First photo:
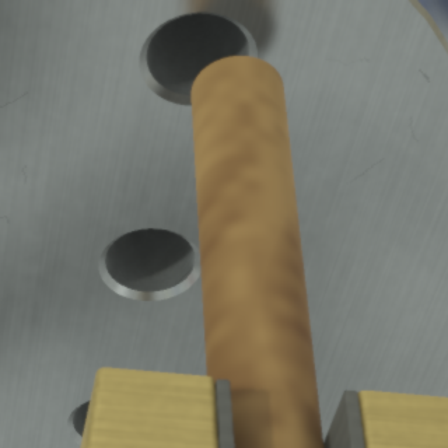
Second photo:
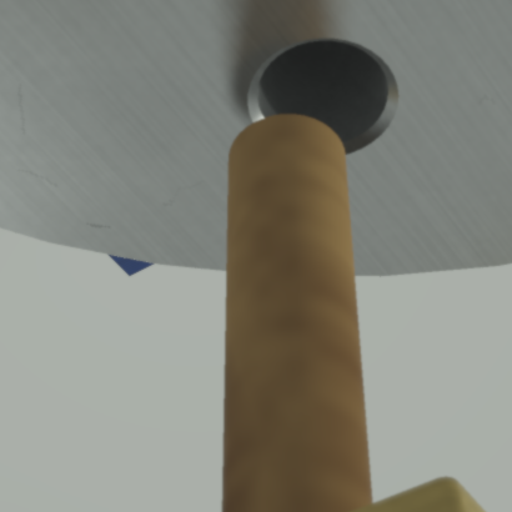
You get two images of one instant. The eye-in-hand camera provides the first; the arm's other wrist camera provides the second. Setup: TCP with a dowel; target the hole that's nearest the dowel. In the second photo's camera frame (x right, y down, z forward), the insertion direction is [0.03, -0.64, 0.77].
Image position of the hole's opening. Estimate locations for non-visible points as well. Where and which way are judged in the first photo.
(198, 60)
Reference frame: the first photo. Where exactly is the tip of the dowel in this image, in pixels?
(237, 92)
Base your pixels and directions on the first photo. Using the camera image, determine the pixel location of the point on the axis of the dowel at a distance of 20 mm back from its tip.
(249, 241)
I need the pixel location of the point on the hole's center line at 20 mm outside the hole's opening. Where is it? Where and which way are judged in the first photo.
(206, 203)
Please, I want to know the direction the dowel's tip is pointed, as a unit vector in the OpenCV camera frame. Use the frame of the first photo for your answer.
[0.04, -0.77, 0.63]
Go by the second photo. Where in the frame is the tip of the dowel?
(286, 160)
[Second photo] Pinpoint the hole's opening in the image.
(322, 100)
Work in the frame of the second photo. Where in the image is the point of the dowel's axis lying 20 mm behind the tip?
(292, 358)
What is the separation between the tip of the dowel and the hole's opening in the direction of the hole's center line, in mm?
4.6 mm
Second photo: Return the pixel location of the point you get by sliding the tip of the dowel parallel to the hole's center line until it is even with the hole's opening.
(285, 122)
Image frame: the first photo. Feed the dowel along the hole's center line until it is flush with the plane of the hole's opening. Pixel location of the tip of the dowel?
(234, 61)
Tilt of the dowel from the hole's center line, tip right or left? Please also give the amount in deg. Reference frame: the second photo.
0°
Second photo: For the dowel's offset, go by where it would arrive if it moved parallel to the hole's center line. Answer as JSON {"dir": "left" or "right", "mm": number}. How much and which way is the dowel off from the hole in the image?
{"dir": "left", "mm": 2.9}
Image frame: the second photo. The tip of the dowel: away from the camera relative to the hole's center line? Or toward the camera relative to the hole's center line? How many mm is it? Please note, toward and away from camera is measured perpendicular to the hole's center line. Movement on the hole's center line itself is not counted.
Away, 2.0 mm
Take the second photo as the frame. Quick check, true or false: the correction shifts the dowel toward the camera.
True
